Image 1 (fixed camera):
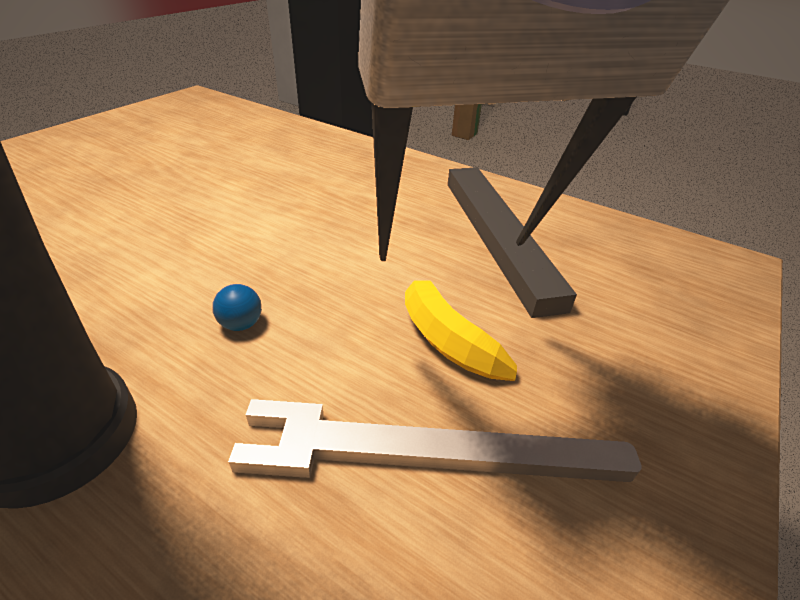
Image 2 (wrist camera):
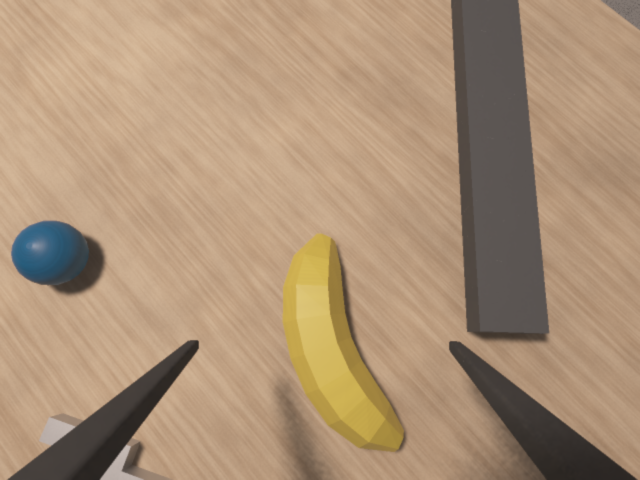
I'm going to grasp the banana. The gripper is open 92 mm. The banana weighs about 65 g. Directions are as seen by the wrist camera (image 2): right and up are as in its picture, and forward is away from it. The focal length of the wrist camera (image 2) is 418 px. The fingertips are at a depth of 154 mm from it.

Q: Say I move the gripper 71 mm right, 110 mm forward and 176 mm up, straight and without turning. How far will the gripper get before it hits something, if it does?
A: About 201 mm

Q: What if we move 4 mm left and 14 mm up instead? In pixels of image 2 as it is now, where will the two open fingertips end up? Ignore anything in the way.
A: (186, 306) and (436, 307)

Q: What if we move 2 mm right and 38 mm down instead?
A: (205, 448) and (455, 450)
